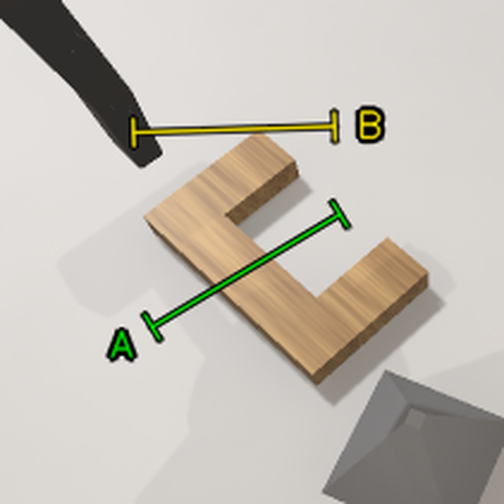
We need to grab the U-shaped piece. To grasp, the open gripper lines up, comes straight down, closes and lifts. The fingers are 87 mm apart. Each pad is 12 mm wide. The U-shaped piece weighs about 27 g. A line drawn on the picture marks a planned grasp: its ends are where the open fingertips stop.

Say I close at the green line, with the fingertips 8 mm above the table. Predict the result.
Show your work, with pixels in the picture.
Open fingertips: [152, 327] and [339, 214]
Way in: clear.
The fingers overlap it by 3 mm from their tips.
Width at the pads: 24 mm
Once gripped, the pads press on it about 10° from head-on.
Weight: about 27 g
Center of mass: [275, 260], 14 mm horizontally from the middle of where it's gripped
The pads can hold that.
Answer: It's held firmly, and lifts cleanly.
